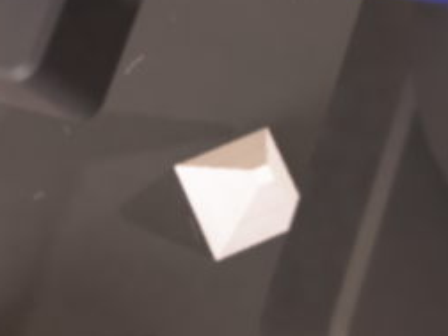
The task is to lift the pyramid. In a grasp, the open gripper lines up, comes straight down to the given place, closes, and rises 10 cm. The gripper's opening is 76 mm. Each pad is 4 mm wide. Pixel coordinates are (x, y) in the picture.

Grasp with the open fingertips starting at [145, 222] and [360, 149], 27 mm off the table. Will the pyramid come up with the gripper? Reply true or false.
true
